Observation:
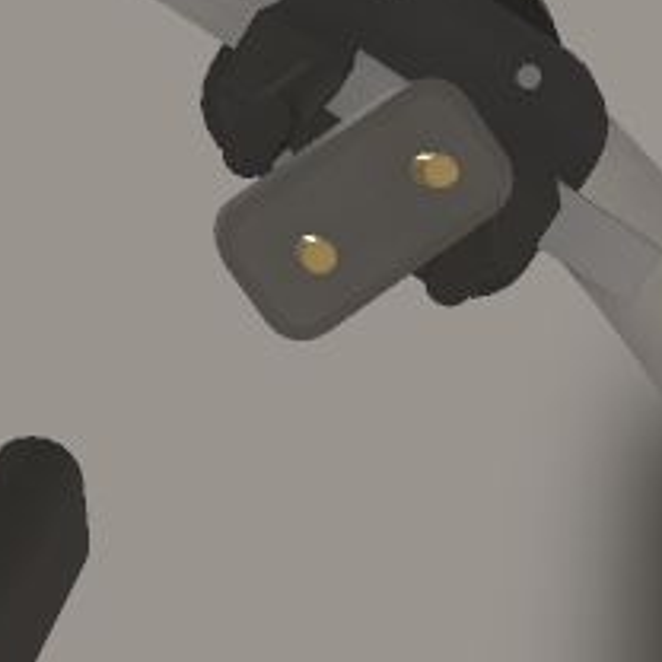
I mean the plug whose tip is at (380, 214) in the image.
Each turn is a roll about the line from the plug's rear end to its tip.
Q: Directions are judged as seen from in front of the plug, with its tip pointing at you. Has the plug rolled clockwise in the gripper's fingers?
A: yes
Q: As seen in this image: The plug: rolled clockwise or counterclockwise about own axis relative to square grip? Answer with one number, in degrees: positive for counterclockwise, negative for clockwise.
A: -22
